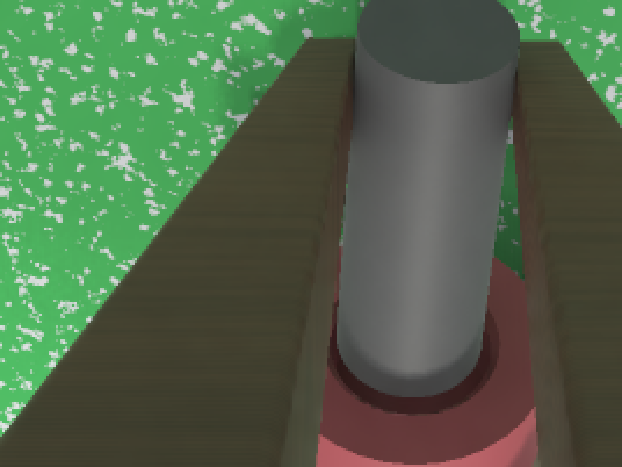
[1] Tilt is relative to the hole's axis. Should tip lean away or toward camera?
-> away
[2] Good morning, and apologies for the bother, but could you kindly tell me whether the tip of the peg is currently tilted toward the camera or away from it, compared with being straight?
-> Toward
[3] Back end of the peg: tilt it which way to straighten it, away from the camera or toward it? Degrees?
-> Toward the camera, 2°
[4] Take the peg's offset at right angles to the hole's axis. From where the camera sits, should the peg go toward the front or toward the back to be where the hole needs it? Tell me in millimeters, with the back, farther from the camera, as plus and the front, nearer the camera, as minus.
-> +1 mm
